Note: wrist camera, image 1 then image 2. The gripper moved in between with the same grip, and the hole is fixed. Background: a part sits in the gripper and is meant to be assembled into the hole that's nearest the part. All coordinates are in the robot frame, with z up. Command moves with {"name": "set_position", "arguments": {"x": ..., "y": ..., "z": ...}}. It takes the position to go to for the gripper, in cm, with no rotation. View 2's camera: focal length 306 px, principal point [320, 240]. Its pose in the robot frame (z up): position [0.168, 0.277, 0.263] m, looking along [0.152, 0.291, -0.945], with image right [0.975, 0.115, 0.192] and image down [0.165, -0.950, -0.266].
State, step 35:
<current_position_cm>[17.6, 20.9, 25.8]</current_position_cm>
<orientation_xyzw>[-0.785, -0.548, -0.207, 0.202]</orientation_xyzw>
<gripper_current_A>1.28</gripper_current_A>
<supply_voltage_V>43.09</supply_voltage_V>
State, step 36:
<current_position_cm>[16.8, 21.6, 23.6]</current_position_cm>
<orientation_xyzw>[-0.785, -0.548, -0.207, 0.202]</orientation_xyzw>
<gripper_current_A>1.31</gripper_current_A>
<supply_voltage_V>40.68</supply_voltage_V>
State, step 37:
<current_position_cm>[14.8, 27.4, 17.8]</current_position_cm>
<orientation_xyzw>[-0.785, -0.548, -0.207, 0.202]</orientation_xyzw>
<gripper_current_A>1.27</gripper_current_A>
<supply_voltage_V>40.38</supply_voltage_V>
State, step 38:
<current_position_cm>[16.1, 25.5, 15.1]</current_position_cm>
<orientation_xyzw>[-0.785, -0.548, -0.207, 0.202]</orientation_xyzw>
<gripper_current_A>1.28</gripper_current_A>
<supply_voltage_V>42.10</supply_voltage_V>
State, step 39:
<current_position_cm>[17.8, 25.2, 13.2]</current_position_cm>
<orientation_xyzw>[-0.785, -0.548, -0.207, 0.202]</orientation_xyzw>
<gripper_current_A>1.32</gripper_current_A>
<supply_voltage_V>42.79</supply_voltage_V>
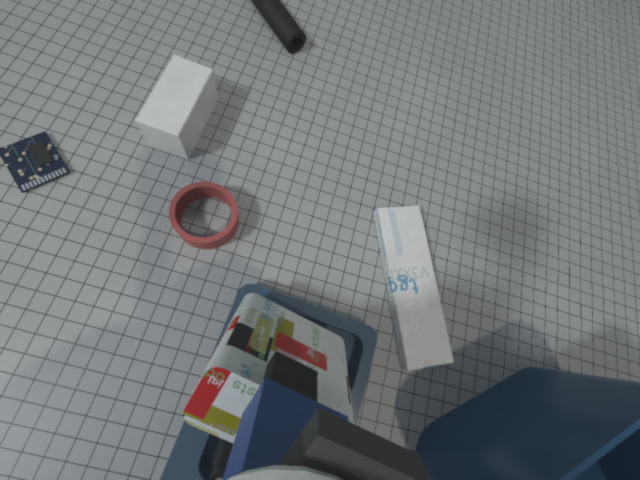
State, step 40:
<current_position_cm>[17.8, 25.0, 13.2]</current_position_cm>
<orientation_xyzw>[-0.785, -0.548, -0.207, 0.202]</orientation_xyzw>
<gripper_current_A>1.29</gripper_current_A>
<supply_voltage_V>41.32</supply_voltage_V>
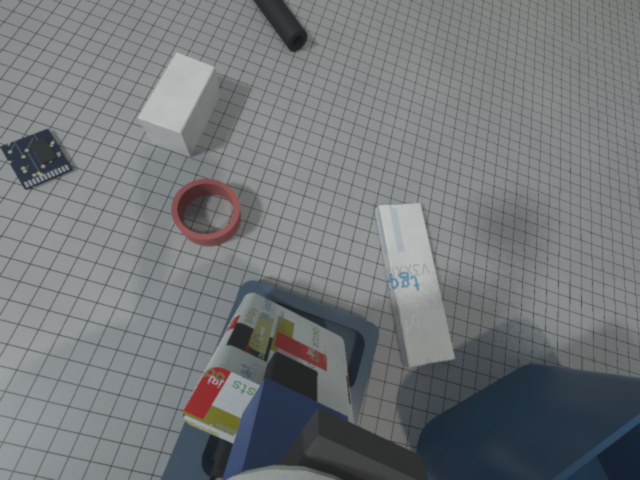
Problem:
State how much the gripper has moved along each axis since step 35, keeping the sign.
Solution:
[0.2, 4.1, -12.6]

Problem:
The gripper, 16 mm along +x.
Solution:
{"name": "set_position", "arguments": {"x": 19.4, "y": 25.0, "z": 13.2}}
